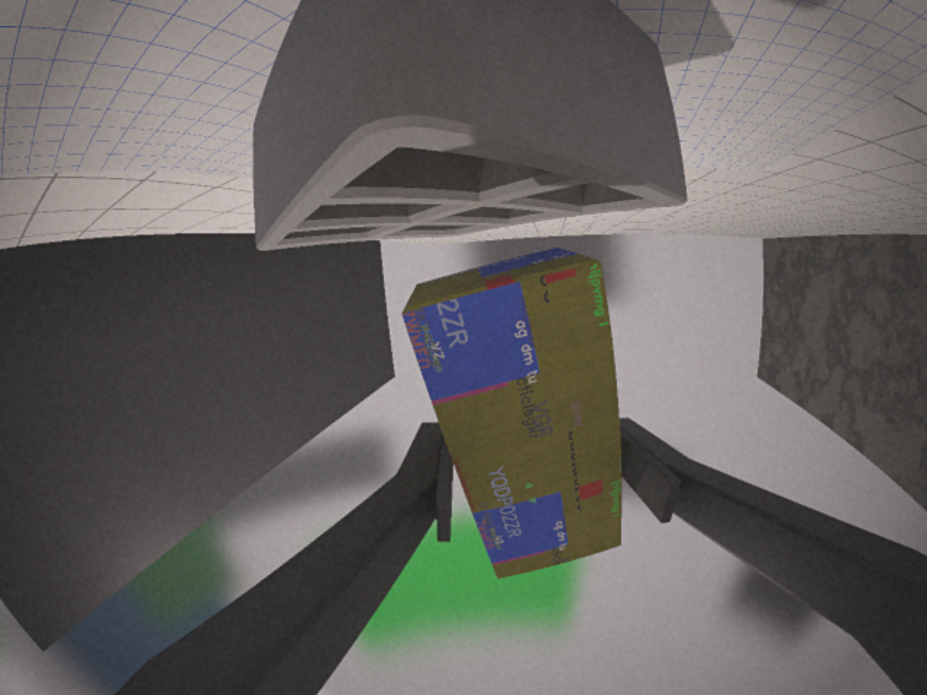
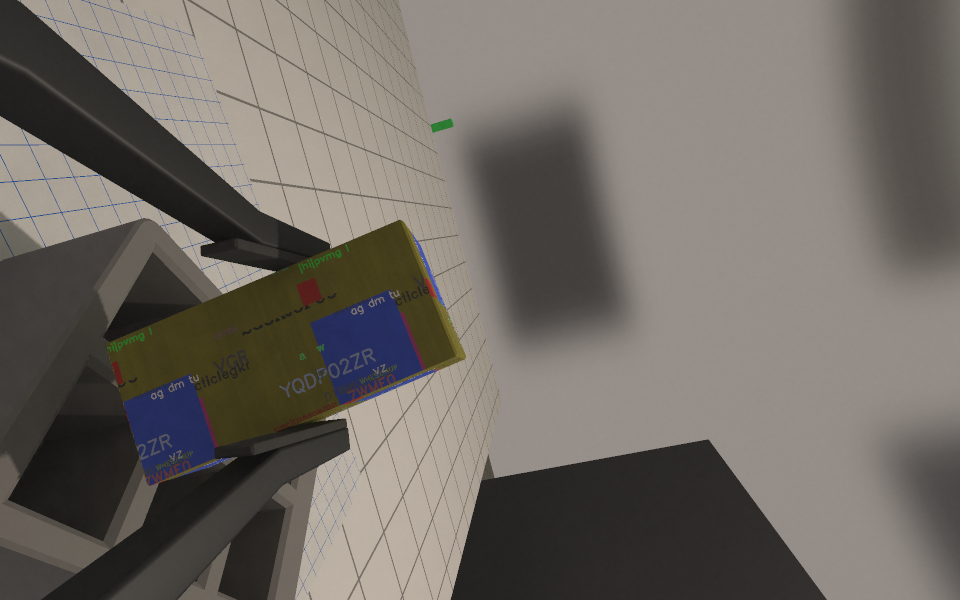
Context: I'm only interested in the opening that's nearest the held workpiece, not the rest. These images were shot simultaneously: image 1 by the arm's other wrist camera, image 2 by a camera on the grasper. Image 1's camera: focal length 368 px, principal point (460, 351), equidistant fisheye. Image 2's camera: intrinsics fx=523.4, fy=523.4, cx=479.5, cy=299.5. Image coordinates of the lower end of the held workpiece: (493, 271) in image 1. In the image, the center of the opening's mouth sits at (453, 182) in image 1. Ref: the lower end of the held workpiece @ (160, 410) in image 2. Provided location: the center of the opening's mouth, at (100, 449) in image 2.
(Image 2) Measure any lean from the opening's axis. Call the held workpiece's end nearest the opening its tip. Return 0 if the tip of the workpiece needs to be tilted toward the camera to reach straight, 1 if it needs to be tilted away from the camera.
1

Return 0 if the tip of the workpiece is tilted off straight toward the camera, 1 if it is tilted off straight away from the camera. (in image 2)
0

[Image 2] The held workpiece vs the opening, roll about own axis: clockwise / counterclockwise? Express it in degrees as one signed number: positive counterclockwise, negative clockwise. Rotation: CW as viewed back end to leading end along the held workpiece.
37

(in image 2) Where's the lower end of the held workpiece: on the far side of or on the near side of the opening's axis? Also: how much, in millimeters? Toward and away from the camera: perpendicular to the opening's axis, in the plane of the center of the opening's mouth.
far side, 1 mm

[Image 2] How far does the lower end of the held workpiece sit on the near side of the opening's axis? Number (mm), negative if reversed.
-1

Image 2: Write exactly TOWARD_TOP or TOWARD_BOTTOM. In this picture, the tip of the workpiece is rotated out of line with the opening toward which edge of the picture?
TOWARD_BOTTOM

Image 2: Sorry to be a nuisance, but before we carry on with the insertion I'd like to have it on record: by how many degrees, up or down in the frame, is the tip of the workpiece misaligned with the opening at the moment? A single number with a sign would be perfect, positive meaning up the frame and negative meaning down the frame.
-10°
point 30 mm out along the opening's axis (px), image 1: (465, 325)
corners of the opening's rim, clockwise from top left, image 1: (340, 196), (403, 152), (565, 178), (480, 199)
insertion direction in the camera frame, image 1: [-0.08, -0.97, -0.22]
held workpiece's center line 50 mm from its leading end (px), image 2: (332, 337)
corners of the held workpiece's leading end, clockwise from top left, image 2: (105, 347), (170, 351), (207, 465), (147, 484)
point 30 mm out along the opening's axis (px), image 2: (197, 428)
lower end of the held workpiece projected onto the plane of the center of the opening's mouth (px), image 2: (99, 424)
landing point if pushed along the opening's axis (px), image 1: (486, 180)
